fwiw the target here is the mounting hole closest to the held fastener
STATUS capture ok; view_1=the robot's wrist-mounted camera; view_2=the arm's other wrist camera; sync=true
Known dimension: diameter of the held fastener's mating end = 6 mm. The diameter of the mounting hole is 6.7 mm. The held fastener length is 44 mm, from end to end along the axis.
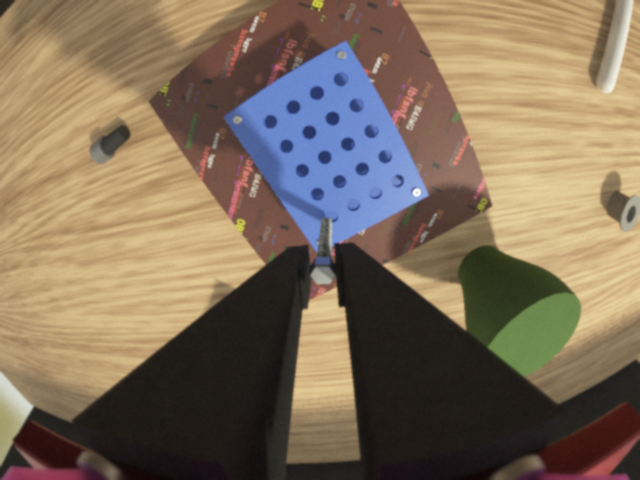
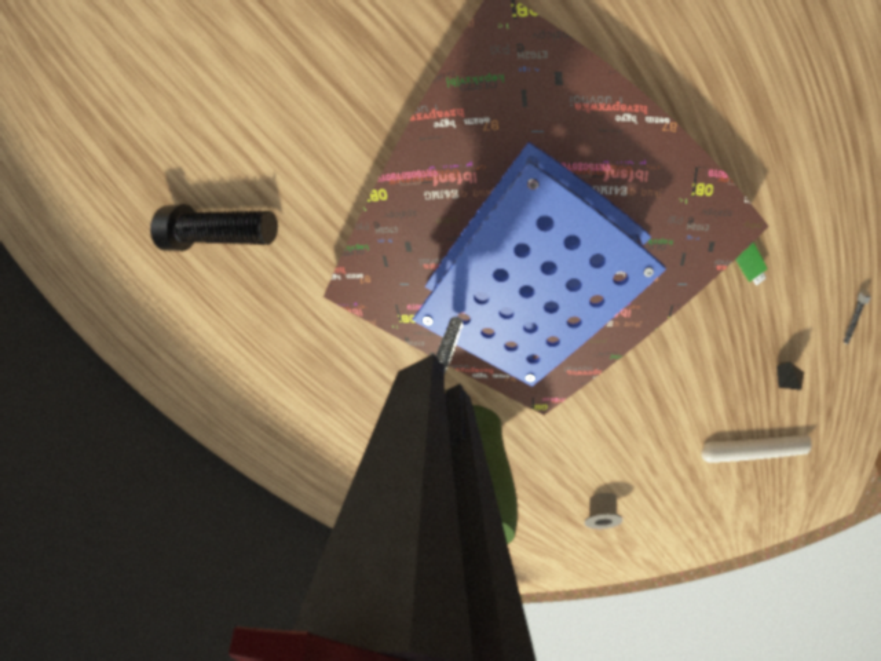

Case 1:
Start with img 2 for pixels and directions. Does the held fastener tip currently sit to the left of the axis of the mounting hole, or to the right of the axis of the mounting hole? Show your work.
Tip at [456, 321], mounting hole at [463, 319]
Gap along the axis ≈ 3.9 mm
Pushed straight in, it lands at [457, 315]
Its miss has a component of 6.5 px to the left
Scale that way ≈ 2.31 px/mm
Offset = 6.5 / 2.31 = 2.8 mm
=> left

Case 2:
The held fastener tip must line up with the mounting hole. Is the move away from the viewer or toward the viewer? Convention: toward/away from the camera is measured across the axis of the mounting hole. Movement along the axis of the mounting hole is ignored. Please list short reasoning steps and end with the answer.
Img 2: tip at [456, 321], mounting hole at [463, 319]
Img 1: tip at [326, 222], mounting hole at [331, 216]
Let g be the gap along the axis, d the offset away from img 2's camera, and s the offset to the right in img 2
s ≈ -2.8 mm
In img 2 it looks 1.5 mm out along the axis: 0.65 g + 0.76 d + 0.01 s = 1.5
In img 1 it looks -2.9 mm across the axis (right is positive): 0.74 d + 0.67 s = -2.9
Solving: g = 4.0 mm, d = -1.4 mm
=> away

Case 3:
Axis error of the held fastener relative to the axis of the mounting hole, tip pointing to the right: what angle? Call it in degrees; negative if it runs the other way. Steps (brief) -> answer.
Tip at [456, 321]
20 mm back along its center line: [444, 353]
If it were straight, that would be at [448, 354]
The difference has a component of 3.6 px to the left
At about 2.57 px/mm, that's 3.6 / 2.57 = 1.4 mm
Its rear end leans asin(1.4 / 20) = 4° that way, so its tip points to the right
=> 4
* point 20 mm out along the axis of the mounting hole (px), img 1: [332, 233]
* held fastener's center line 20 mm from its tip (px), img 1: [324, 242]
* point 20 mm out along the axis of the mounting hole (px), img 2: [456, 351]
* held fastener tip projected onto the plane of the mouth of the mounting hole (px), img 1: [326, 219]
